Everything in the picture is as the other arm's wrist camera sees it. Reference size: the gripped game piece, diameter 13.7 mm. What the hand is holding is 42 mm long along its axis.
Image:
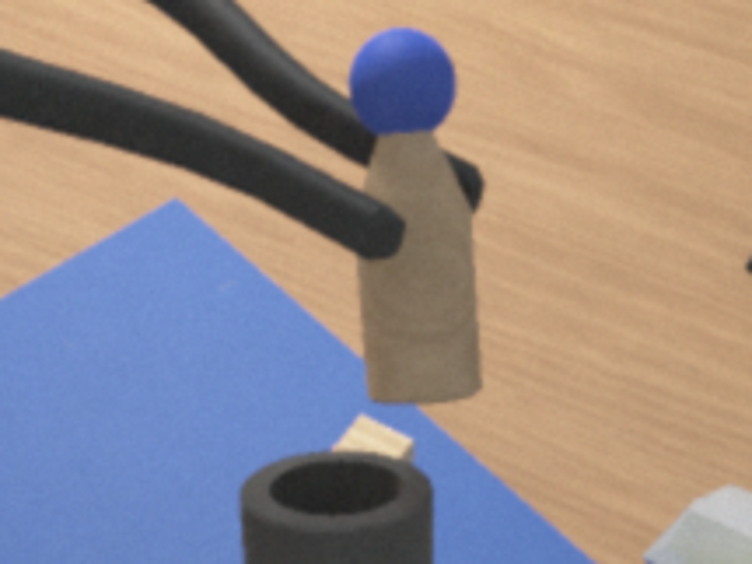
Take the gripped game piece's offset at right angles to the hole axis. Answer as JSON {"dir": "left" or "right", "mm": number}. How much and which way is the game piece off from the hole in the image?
{"dir": "right", "mm": 10.8}

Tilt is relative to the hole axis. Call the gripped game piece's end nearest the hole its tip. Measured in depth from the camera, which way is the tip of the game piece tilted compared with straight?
Toward the camera

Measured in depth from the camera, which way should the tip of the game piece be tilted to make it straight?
Away from the camera

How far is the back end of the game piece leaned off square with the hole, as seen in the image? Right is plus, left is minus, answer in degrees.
-3°

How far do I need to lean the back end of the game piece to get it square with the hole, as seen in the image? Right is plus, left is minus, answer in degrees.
3°
